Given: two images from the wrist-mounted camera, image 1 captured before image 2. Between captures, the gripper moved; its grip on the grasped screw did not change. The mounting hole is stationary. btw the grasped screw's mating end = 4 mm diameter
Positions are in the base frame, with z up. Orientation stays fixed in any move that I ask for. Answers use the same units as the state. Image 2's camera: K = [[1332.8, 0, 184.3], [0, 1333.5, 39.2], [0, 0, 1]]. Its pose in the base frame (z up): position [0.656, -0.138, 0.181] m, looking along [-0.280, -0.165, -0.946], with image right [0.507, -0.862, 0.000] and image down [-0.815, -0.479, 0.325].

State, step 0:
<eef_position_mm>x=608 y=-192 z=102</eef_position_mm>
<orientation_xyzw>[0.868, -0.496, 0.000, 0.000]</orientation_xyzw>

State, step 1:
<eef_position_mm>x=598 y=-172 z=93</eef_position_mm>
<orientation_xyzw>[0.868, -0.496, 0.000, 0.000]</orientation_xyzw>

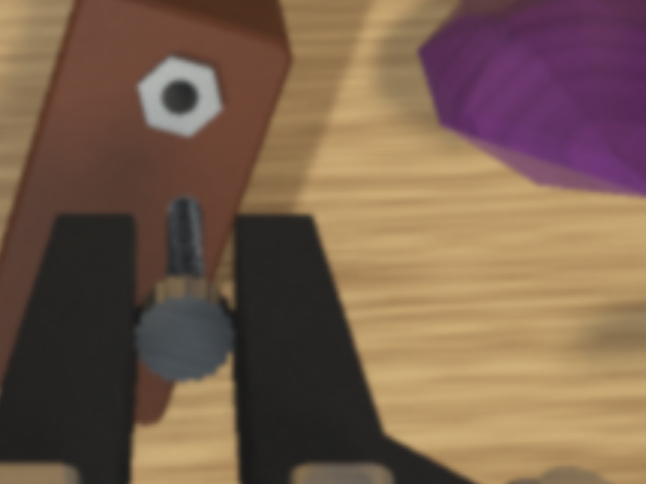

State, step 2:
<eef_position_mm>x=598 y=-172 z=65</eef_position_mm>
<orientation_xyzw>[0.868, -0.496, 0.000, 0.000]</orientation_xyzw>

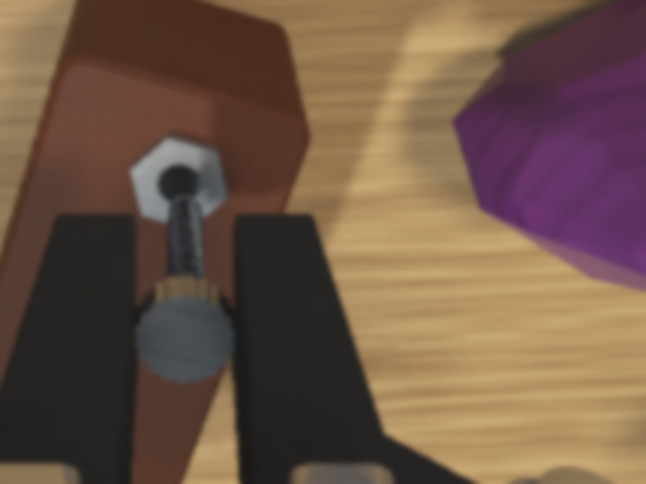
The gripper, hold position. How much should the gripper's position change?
x=0 y=0 z=0
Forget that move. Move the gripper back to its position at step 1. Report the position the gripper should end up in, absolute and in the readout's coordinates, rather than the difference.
x=598 y=-172 z=93
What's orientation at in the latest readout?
[0.868, -0.496, 0.000, 0.000]
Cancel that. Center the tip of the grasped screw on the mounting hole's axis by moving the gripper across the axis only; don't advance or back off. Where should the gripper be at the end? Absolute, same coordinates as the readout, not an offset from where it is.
x=598 y=-171 z=65
